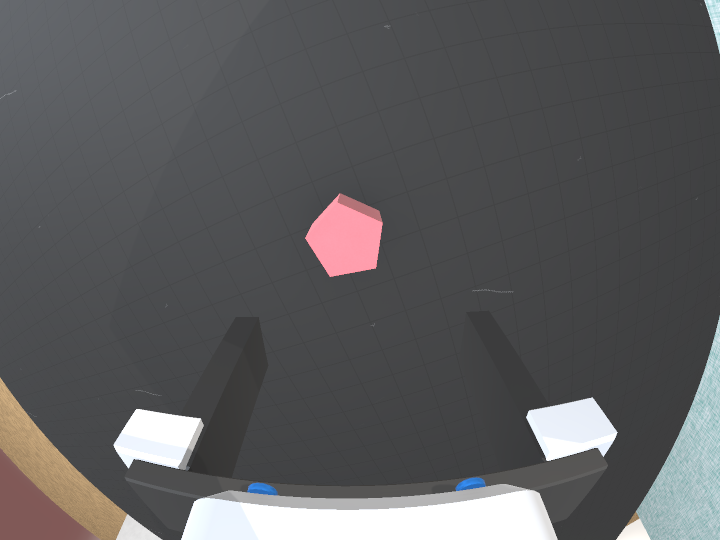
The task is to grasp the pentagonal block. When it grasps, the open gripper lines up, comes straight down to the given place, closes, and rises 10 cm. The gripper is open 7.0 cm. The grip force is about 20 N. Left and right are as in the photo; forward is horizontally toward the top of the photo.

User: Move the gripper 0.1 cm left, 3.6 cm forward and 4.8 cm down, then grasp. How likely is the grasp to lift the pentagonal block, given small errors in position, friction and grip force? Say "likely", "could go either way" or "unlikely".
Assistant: unlikely

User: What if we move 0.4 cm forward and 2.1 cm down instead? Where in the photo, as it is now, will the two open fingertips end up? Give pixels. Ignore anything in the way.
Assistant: (275, 303) and (448, 298)

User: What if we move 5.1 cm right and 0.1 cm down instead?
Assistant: (407, 340) and (575, 326)
